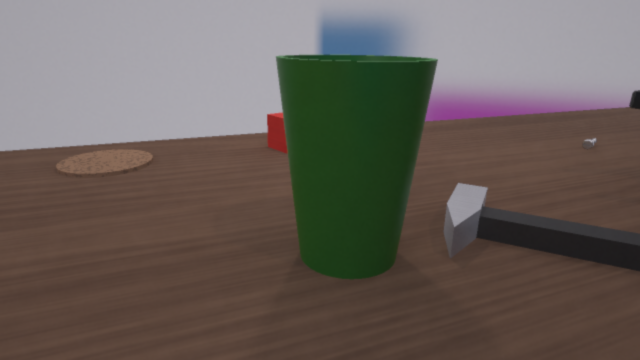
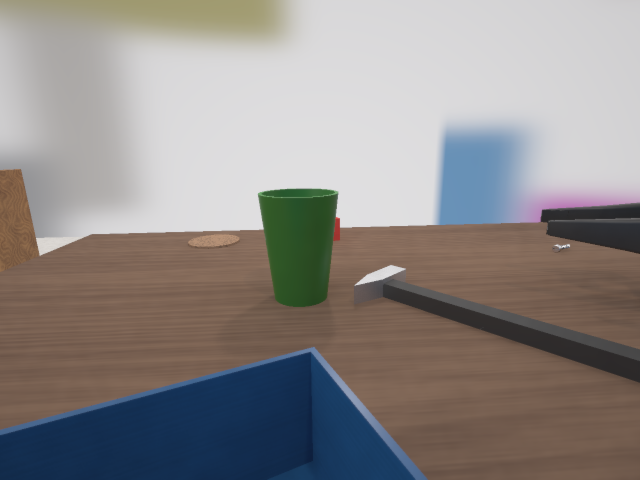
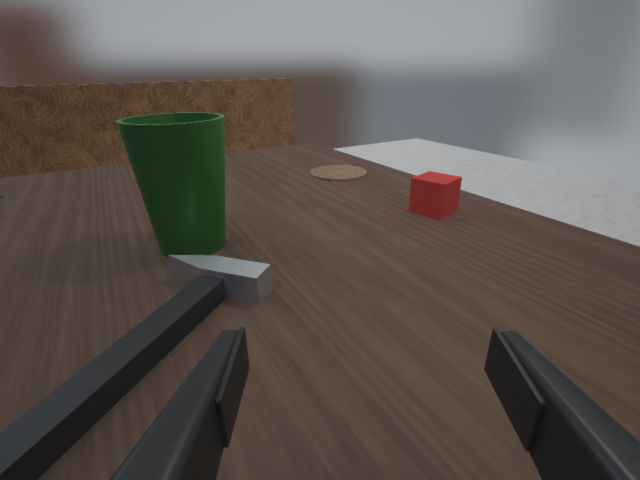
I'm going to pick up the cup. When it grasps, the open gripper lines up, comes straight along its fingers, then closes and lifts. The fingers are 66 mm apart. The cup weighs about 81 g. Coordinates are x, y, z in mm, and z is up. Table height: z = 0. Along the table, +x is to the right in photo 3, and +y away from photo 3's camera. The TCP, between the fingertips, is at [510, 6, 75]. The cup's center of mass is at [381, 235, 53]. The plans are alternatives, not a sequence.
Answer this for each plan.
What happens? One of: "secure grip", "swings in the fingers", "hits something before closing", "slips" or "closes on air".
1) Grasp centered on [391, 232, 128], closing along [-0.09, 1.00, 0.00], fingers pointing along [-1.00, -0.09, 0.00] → closes on air
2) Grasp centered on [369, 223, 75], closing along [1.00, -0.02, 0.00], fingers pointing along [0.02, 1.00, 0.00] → hits something before closing
